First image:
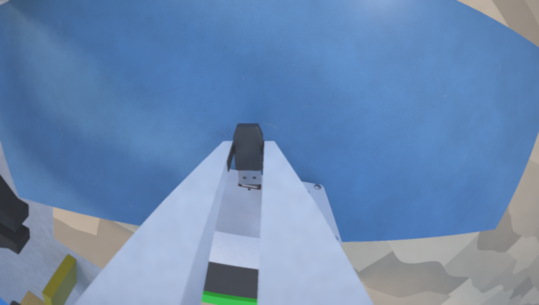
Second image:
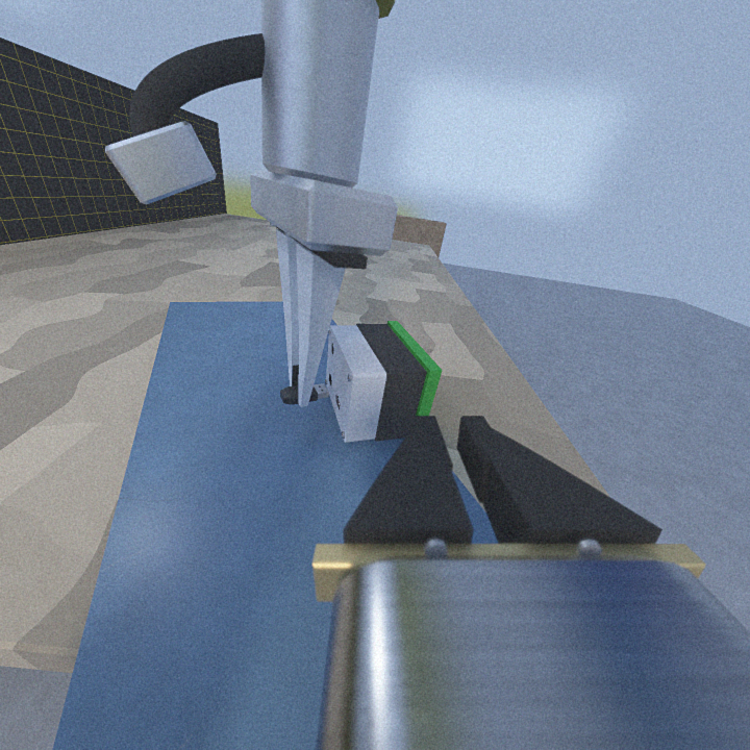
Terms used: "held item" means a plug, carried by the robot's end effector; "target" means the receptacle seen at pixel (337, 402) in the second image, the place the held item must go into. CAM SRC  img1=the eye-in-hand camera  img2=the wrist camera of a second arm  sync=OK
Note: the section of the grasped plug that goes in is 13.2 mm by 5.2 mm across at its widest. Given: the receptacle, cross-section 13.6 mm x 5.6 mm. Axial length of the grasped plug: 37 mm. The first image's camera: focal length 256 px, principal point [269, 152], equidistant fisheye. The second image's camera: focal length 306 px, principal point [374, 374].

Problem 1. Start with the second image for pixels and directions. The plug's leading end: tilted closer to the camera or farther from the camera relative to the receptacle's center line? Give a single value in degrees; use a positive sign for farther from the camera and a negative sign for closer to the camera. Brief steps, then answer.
If it were straight, the plug would be seen about 80° from end-on
It's seen about 69° from end-on
Its back end leans 80 - 69 = 11° closer to the camera, so its leading end points farther from the camera
=> 11

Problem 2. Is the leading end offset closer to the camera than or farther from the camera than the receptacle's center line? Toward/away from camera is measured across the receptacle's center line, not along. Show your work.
The second image: leading end at [326, 390], receptacle at [337, 402]
The first image: leading end at [250, 182], receptacle at [249, 185]
Let g be the gap along the axis, d the offset away from the second image's camera, and s the offset downward in the second image
s ≈ -11.0 mm
In the second image it looks 9.0 mm out along the axis: 0.98 g + 0.21 d = 9.0
In the first image it looks -0.1 mm across the axis (right is positive): 0.78 d - 0.63 s = -0.1
Solving: g = 11.1 mm, d = -9.0 mm
=> closer

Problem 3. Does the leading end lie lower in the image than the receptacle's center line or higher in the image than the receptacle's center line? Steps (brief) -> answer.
Leading end at [326, 390], receptacle at [337, 402]
Gap along the axis ≈ 11.1 mm
Pushed straight in, it lands at [339, 389]
Its miss has a component of 12.6 px up in the image
Scale that way ≈ 1.15 px/mm
Offset = 12.6 / 1.15 = 11.0 mm
=> higher

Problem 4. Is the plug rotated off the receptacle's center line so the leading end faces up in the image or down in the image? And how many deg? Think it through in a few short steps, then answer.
Leading end at [326, 390]
30 mm back along its center line: [290, 395]
If it were straight, that would be at [289, 392]
The difference has a component of 3.2 px down in the image
At about 1.24 px/mm, that's 3.2 / 1.24 = 2.6 mm
Its back end leans asin(2.6 / 30) = 5° that way, so its leading end points up in the image
=> up, 5°

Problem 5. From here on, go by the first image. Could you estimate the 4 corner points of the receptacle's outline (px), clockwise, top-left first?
[240, 181], [259, 184], [259, 189], [239, 185]

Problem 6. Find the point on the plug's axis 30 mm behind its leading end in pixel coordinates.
[248, 136]

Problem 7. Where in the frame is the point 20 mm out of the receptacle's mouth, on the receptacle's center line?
[254, 159]

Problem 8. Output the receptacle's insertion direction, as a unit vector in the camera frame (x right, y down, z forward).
[-0.20, 0.89, 0.41]

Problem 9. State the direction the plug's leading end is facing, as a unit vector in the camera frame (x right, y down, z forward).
[0.00, 0.89, 0.46]

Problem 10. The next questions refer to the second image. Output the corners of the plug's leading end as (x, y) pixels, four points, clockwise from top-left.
[323, 383], [329, 391], [328, 397], [323, 388]

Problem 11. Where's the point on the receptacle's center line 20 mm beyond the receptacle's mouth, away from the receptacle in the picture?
[314, 403]

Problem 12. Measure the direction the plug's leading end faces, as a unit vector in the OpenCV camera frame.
[0.86, -0.12, 0.50]

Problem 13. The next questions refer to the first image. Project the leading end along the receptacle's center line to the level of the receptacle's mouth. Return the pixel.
[247, 196]

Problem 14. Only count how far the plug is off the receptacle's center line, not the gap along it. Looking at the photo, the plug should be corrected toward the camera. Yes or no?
No

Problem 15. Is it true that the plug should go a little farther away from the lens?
Yes

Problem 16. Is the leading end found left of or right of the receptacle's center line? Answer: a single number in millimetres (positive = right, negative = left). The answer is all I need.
-0.1

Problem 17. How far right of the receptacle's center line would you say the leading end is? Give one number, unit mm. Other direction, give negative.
-0.1
